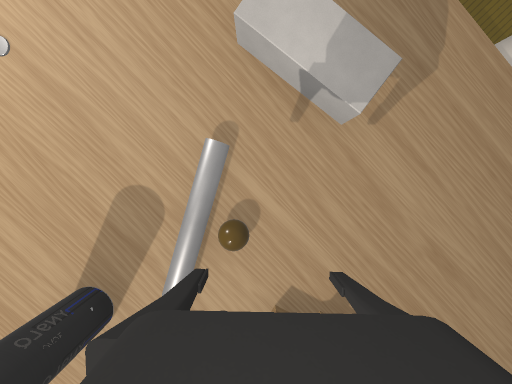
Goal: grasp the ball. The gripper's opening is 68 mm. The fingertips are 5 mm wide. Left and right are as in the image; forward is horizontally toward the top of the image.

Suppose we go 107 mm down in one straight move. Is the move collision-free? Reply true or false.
false
